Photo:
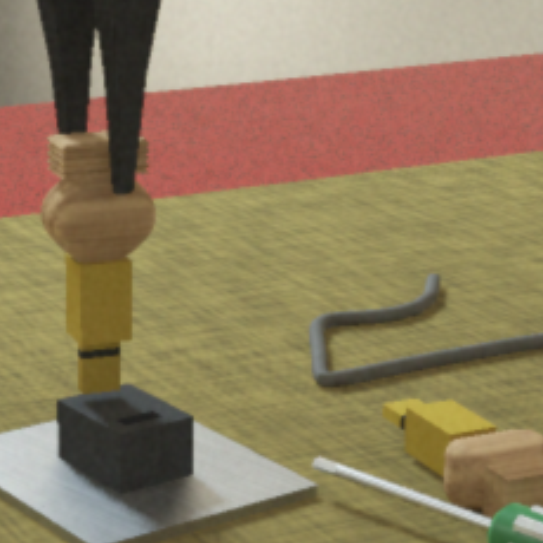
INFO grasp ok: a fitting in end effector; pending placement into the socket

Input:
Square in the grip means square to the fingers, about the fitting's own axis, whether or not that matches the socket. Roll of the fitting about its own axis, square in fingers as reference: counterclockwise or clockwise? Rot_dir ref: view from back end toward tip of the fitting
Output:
Clockwise
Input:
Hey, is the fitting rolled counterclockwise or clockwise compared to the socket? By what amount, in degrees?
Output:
Can't tell exactly from this view: somewhere between 23.0° clockwise and 5.0° counterclockwise. A closer look or another angle would help.
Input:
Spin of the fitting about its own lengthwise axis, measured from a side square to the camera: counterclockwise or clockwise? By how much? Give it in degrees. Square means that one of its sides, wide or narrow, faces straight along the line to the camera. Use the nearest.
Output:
Unclear from this view: probably between 4.0° clockwise and 24.0° counterclockwise. A closer look or another angle would help.
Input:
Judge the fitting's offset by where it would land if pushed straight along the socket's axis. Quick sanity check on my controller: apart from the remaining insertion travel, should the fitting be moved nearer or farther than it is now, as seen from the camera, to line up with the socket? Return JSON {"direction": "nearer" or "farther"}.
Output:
{"direction": "nearer"}
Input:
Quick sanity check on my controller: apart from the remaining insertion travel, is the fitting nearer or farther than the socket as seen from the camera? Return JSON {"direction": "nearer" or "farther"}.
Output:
{"direction": "farther"}
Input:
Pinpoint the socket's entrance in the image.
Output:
(139, 418)
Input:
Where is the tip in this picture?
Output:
(99, 390)
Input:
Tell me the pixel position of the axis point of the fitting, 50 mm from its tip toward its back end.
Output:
(98, 254)
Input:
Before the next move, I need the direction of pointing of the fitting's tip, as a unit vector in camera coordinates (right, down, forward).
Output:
[0.01, 0.96, 0.28]
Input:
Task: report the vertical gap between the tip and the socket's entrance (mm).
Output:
3.0 mm
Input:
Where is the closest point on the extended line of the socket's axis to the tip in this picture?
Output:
(139, 410)
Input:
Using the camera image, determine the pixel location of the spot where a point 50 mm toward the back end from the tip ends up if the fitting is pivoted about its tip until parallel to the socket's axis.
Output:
(99, 254)
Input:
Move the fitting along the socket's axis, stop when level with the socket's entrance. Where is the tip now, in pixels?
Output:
(99, 398)
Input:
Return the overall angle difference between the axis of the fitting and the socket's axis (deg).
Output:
1.0°
